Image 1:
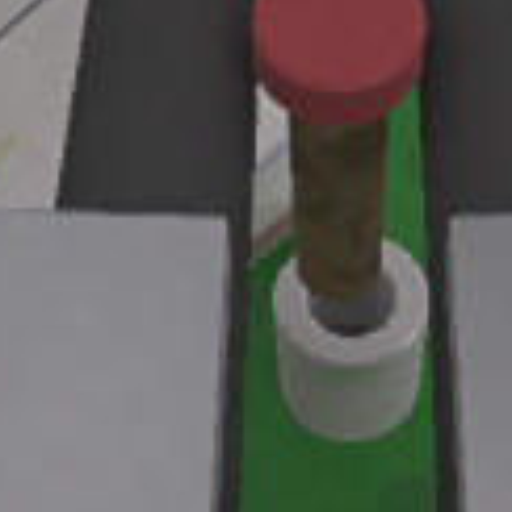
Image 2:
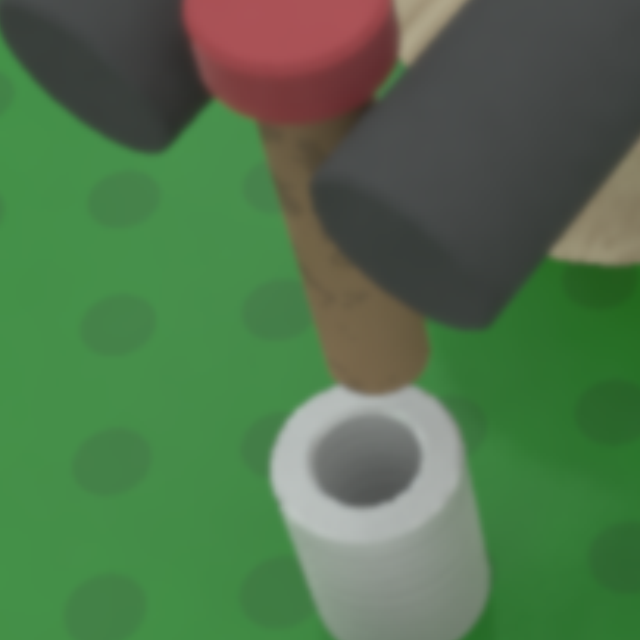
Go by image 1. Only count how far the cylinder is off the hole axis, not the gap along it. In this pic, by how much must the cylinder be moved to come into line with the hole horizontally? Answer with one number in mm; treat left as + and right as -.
-1.2 mm
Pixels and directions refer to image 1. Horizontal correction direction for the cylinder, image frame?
right
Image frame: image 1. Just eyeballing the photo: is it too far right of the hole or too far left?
It's too far left.
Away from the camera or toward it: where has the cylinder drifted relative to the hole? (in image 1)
Toward it
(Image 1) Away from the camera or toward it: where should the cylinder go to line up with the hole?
Away from it
